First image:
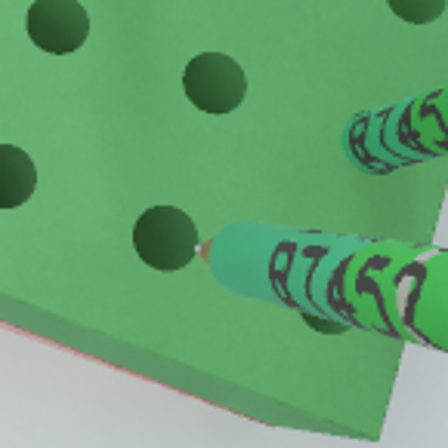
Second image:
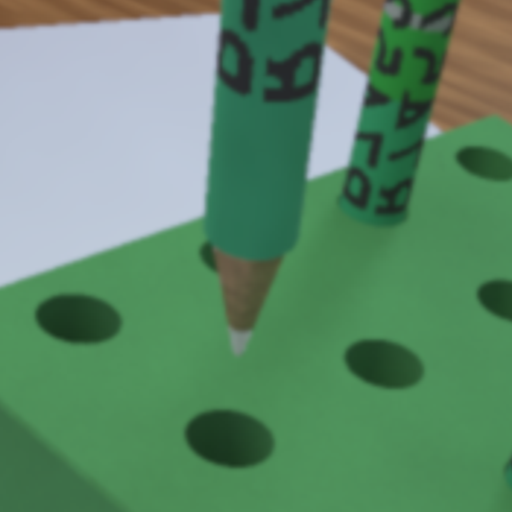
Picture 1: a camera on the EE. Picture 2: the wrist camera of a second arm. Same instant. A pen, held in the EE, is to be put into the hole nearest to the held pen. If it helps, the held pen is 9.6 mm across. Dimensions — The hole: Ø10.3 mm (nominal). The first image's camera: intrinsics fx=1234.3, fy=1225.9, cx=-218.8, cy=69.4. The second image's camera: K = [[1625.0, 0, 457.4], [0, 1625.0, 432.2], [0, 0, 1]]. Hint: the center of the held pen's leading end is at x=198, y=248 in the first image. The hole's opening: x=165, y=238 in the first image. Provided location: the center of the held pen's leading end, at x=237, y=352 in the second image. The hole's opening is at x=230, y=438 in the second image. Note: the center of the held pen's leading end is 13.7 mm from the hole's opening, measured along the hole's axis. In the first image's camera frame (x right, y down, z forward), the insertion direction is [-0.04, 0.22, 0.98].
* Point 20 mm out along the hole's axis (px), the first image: x=214, y=226
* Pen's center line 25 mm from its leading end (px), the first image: x=271, y=263
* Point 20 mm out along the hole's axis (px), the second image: x=258, y=293
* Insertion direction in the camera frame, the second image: [-0.24, 0.77, 0.60]
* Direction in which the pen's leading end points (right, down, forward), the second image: [-0.17, 0.69, 0.71]
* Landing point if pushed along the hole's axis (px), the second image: x=219, y=449
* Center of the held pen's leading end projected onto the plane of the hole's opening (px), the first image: x=166, y=255

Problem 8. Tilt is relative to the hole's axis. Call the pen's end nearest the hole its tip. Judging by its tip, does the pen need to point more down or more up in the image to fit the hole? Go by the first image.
down

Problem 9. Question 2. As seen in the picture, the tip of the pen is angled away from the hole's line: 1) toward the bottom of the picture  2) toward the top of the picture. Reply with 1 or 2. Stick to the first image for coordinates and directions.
2

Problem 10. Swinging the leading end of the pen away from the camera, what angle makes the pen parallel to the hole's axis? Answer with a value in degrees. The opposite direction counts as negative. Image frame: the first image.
-3

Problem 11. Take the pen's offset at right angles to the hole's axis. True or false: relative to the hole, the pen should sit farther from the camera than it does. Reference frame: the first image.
True

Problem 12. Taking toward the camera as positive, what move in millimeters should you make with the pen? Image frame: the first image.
-0.7 mm

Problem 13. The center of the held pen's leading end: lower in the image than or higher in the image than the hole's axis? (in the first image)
Lower

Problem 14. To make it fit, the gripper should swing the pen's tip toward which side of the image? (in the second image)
Left

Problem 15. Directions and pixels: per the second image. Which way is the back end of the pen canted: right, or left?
It's canted left.
